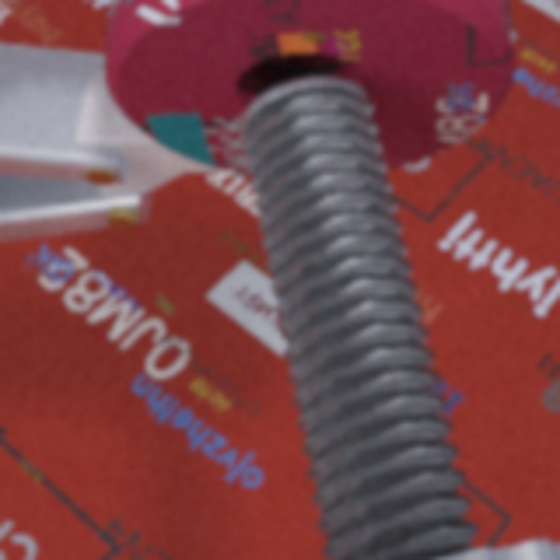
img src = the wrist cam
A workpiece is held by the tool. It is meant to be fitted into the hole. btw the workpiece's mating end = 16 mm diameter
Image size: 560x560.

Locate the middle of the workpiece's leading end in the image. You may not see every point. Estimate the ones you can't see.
(304, 110)
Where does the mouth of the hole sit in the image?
(304, 88)
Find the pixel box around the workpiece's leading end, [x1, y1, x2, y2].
[244, 77, 363, 141]
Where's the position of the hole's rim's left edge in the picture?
(235, 89)
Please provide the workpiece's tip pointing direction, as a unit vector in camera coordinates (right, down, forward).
[-0.23, -0.80, 0.56]
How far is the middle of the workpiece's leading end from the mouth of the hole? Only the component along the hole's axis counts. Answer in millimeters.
3.0 mm
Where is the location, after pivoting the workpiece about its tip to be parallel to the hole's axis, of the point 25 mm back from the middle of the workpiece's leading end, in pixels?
(306, 310)
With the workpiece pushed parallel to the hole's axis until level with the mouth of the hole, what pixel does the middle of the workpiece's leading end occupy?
(304, 88)
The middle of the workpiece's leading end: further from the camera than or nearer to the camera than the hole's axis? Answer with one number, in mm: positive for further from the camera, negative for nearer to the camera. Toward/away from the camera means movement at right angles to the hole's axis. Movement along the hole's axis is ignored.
0.0
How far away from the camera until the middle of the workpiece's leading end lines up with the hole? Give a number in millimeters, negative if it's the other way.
0.0
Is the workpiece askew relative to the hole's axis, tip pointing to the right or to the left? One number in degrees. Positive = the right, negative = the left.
-11
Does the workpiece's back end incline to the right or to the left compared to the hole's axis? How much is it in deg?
11° right
